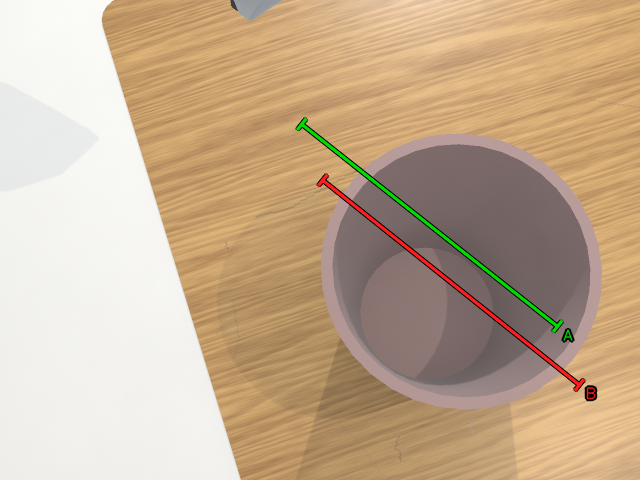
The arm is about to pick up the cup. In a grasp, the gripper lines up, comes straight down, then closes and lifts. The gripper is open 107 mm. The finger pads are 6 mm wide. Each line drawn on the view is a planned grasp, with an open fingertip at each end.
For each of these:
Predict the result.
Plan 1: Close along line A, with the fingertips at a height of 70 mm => A finger hits the cup on the way in.
